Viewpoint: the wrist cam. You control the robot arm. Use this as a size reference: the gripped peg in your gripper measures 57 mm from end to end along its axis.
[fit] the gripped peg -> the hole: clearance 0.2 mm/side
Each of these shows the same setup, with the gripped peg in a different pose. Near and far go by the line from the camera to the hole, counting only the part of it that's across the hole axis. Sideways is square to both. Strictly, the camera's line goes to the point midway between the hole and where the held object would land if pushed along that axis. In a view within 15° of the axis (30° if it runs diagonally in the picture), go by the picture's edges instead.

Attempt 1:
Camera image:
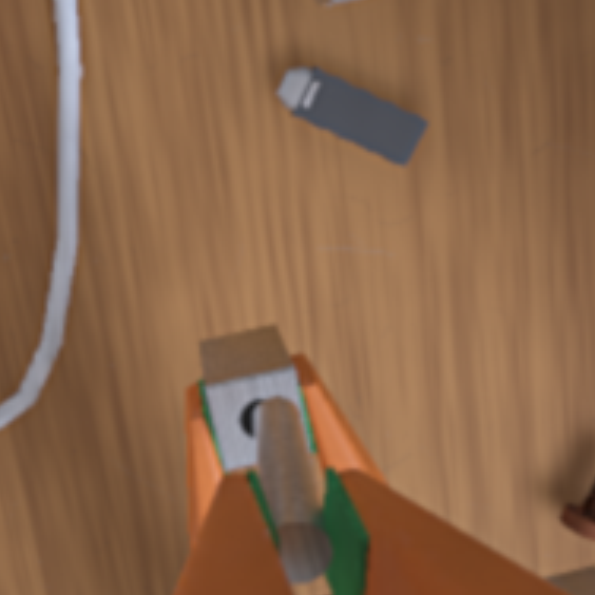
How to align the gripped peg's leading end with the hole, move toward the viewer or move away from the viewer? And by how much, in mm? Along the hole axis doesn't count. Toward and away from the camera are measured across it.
away, 5.1 mm
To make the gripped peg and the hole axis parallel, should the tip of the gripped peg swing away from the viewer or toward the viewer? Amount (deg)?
toward, 5°

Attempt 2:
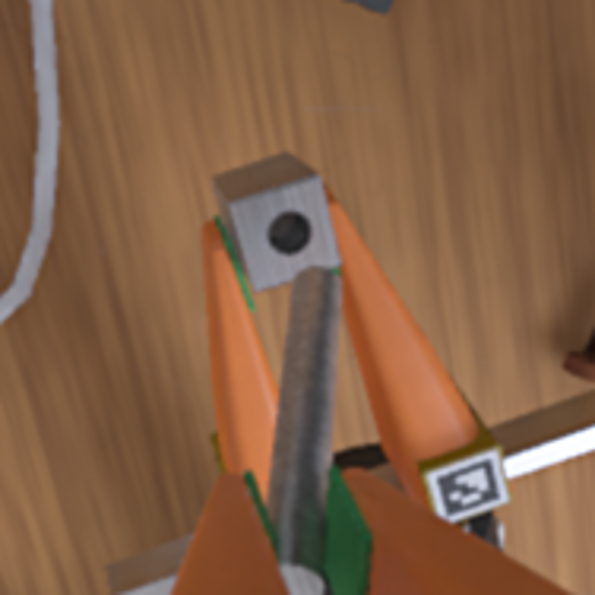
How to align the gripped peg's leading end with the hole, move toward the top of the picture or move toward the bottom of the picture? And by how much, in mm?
up, 2.6 mm
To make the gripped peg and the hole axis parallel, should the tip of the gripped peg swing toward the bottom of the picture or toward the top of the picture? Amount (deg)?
down, 23°

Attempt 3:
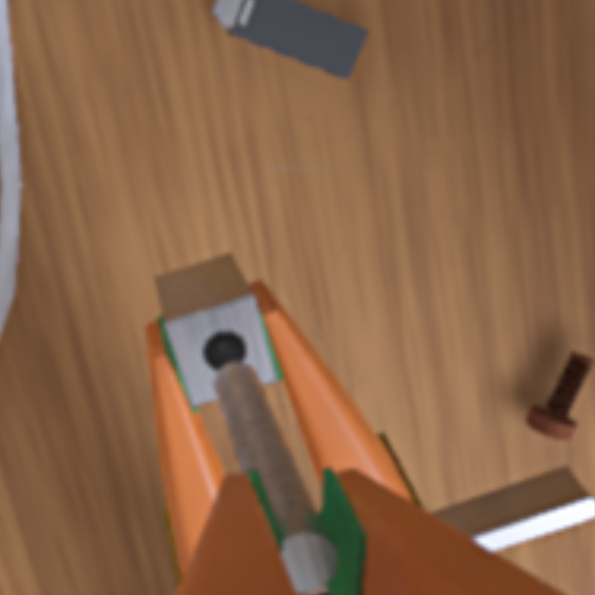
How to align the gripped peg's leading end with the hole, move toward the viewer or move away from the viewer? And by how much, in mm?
0.0 mm
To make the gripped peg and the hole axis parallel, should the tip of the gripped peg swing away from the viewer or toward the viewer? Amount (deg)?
0°
